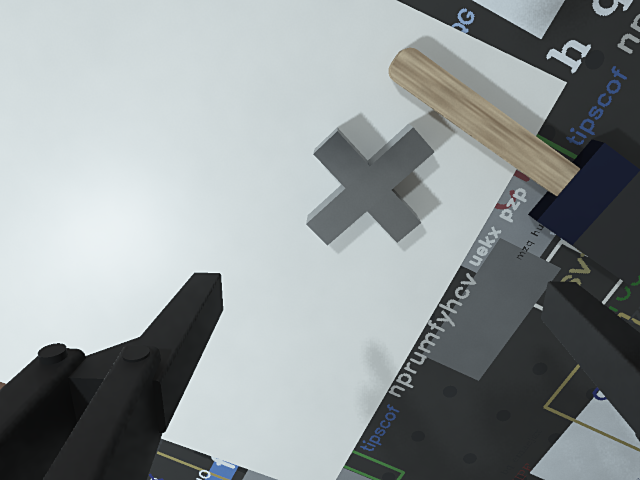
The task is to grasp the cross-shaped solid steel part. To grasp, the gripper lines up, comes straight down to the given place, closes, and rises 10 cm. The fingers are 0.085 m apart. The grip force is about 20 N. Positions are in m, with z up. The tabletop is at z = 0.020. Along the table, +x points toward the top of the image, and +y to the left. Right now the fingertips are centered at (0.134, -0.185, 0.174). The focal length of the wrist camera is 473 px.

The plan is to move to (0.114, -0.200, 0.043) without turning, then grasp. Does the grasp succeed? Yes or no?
No
